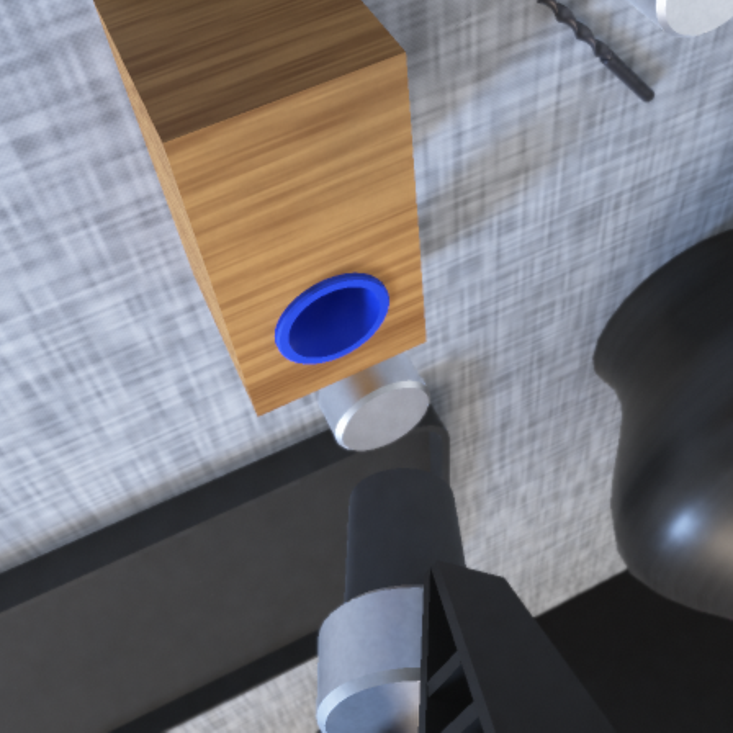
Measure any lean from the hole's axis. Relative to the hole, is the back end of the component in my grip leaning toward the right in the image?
No
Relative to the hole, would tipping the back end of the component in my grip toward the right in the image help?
Yes
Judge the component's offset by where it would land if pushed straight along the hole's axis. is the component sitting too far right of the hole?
no
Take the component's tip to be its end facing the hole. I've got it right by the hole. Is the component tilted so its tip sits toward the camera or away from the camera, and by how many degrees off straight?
Tip away from the camera, 16°
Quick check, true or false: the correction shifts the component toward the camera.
False
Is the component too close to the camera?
Yes.
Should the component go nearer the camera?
No
